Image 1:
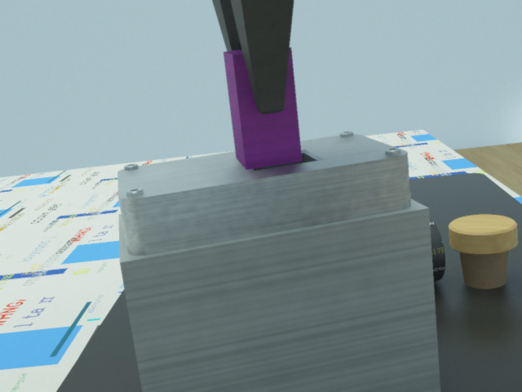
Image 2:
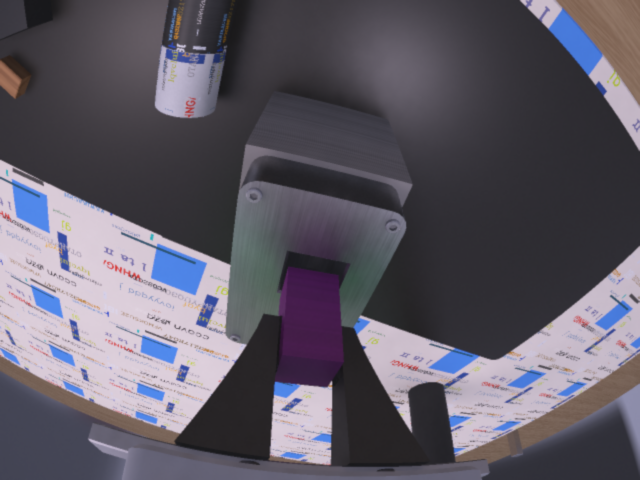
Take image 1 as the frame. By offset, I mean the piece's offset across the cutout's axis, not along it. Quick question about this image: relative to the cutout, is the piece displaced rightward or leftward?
It's displaced leftward.

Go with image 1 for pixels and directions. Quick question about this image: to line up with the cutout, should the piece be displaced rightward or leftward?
It should be displaced rightward.

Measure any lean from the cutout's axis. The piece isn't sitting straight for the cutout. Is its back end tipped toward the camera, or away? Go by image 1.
Toward

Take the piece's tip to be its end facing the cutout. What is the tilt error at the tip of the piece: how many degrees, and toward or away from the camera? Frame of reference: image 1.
2° away from the camera
